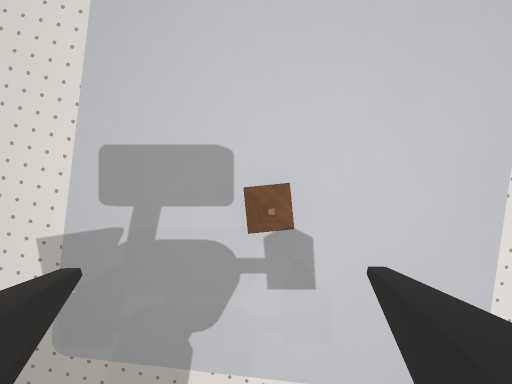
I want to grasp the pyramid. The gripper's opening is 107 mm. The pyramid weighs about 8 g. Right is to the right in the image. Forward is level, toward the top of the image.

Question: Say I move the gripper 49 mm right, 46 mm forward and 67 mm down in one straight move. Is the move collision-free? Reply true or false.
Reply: true
